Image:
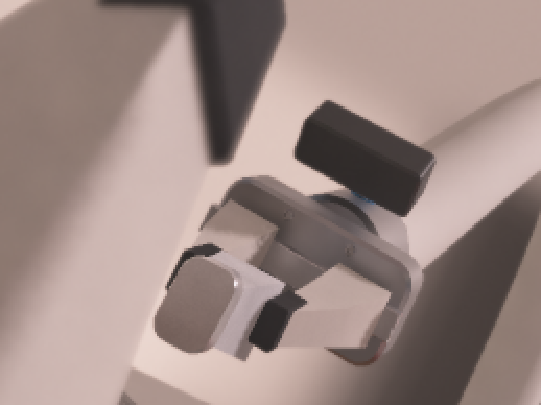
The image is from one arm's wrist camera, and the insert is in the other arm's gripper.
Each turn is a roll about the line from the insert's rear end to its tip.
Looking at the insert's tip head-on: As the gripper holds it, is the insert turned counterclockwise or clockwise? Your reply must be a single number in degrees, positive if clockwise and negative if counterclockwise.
-3

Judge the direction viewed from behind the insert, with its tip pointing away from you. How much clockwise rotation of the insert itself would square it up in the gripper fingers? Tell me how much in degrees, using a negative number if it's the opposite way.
-3
